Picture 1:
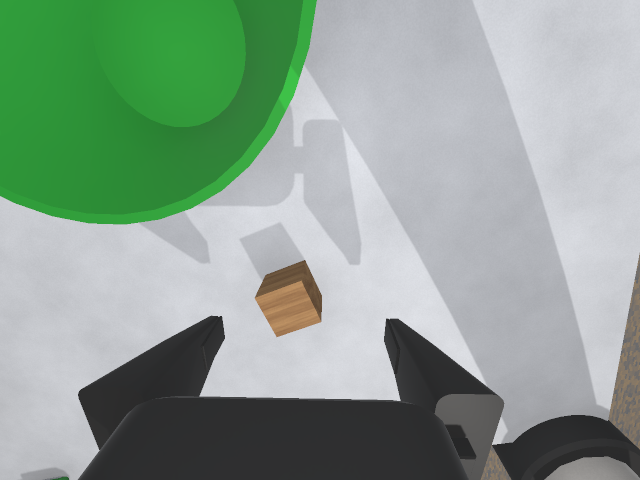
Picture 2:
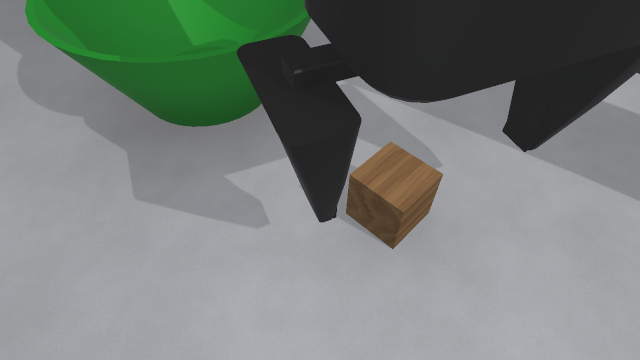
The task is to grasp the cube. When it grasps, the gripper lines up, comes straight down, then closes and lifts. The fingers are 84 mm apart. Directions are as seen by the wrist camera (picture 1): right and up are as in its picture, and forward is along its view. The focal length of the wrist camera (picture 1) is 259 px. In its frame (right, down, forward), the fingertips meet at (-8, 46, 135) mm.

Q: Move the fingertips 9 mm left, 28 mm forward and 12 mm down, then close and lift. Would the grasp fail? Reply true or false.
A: true

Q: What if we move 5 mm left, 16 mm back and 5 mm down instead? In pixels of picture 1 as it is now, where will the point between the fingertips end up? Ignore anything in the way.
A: (290, 351)
